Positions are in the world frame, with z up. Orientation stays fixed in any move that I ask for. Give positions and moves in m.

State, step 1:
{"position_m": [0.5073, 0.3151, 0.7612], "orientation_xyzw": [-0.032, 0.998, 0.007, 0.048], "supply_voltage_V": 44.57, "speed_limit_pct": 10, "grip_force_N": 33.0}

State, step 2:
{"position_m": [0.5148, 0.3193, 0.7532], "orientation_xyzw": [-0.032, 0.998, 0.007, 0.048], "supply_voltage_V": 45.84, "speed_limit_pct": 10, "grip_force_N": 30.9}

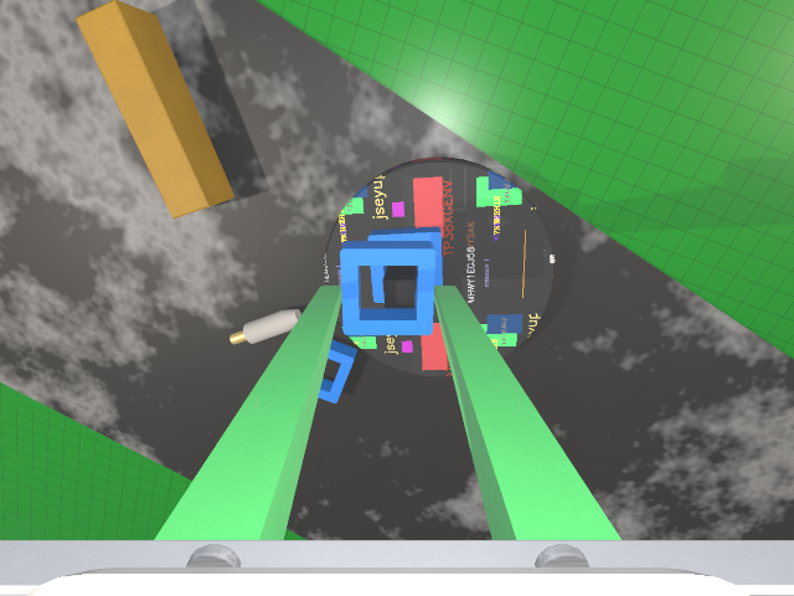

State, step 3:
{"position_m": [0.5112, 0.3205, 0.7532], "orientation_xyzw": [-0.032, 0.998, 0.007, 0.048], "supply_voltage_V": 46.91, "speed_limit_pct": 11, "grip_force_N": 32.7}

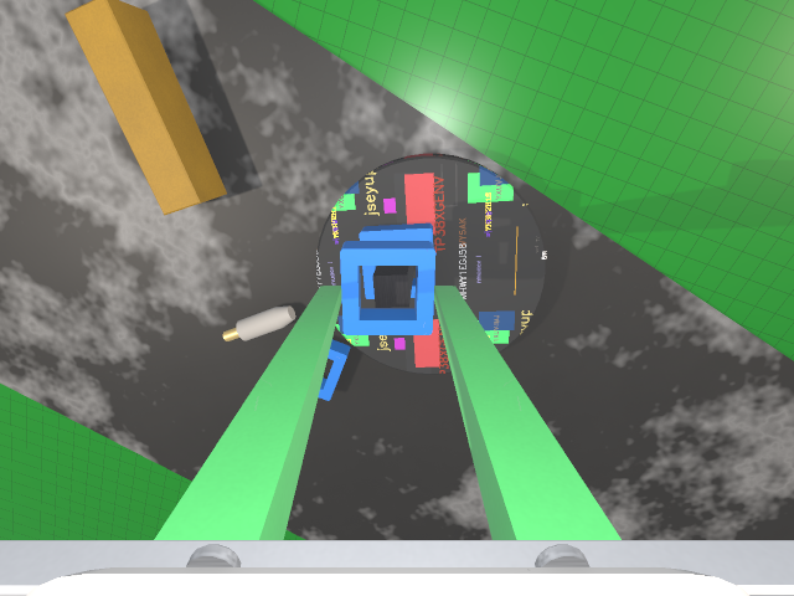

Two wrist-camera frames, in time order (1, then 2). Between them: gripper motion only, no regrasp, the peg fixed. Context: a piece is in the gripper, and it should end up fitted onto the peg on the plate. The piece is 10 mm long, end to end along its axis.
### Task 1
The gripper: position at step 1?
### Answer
[0.5073, 0.3151, 0.7612]
